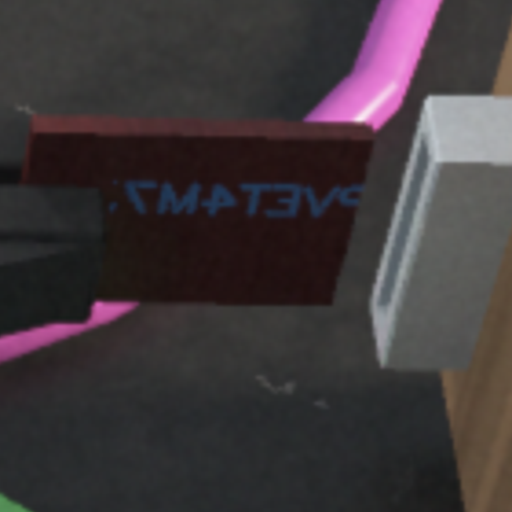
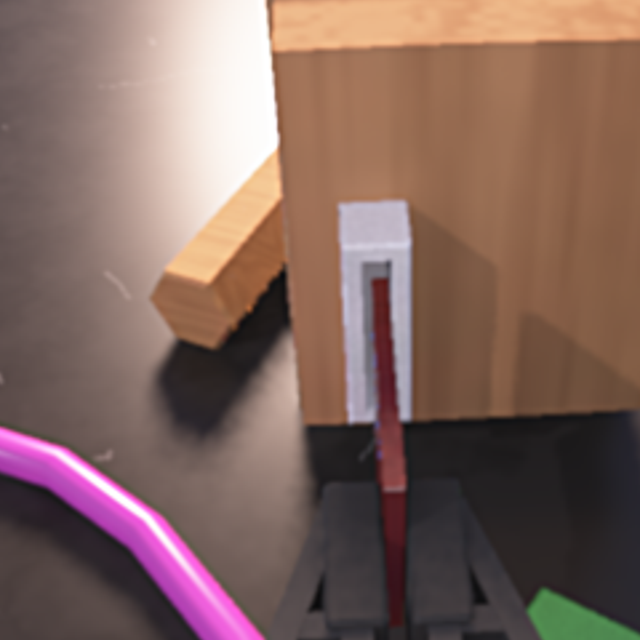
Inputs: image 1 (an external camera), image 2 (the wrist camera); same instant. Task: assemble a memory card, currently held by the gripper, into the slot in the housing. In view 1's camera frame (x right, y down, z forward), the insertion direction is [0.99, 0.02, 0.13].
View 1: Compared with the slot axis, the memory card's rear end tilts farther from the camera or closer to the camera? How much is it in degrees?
0°
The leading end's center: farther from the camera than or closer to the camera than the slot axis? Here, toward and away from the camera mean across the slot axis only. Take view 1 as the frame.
Closer
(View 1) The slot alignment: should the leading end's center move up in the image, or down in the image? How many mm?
Down, 1.6 mm
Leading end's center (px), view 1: [353, 216]
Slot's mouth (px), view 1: [402, 235]
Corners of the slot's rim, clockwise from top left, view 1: [424, 129], [429, 159], [380, 335], [376, 306]
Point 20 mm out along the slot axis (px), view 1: [195, 230]
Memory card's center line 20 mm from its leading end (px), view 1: [144, 212]
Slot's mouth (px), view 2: [378, 340]
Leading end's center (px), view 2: [381, 352]
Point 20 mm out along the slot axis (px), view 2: [385, 457]
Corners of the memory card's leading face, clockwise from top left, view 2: [370, 277], [388, 276], [390, 420], [374, 421]
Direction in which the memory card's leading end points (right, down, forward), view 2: [0.00, -0.67, 0.74]
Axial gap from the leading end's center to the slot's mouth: 5.3 mm
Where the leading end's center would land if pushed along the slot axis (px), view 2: [379, 324]
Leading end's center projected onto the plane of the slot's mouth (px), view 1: [407, 217]
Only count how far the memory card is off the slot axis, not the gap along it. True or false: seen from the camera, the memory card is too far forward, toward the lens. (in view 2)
True
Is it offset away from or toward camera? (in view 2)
Toward
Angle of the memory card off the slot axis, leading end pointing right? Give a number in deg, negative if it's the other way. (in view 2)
0
